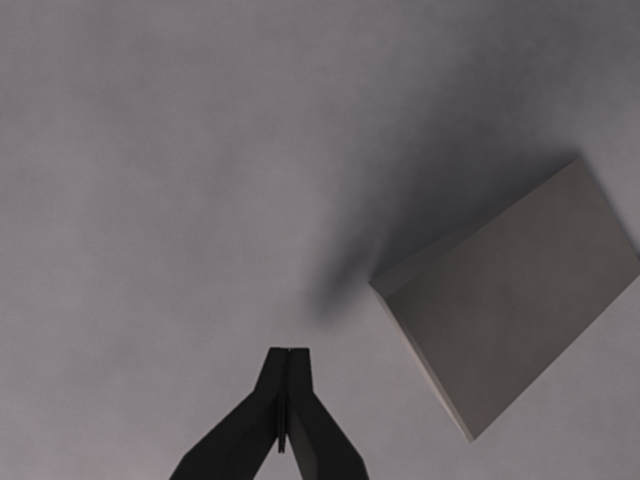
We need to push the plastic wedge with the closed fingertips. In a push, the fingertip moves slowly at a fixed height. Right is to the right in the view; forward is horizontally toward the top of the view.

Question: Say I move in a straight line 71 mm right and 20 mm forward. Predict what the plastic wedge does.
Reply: It slides along with almost no turn.

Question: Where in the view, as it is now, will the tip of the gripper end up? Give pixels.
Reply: [464, 317]

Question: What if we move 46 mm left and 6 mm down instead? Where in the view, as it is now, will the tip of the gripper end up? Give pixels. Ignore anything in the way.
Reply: [179, 363]

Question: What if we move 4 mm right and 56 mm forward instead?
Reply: [299, 230]

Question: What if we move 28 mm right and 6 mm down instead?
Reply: [357, 362]

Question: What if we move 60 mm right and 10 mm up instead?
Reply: [444, 376]
